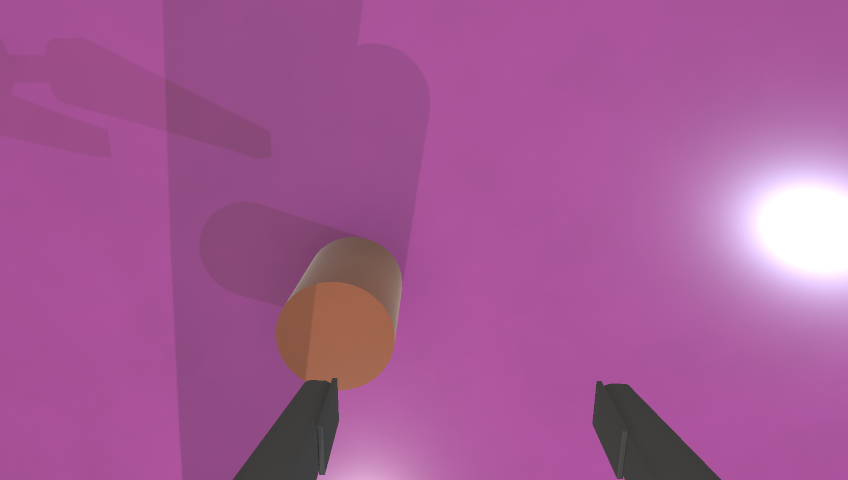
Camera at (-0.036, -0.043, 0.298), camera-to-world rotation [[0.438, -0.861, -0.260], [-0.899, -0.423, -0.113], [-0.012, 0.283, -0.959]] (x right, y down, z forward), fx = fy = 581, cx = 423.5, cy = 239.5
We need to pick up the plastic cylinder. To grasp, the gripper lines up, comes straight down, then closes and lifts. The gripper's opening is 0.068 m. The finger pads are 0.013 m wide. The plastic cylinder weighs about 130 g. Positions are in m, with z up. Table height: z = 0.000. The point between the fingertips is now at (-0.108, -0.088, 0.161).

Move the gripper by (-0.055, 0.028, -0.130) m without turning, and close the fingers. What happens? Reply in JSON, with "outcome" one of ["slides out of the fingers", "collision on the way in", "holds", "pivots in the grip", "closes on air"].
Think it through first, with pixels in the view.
Open fingertips: (282, 322) and (418, 324)
Their height above the table: 0.031 m
Way in: clear.
The fingers overlap it by 0.037 m from their tips.
Width at the pads: 0.050 m
Once gripped, the pads press on it about 10° from head-on.
Weight: about 130 g
Center of mass: (346, 306), 0.010 m horizontally from the middle of where it's gripped
The pads can hold that.
Answer: {"outcome": "holds"}
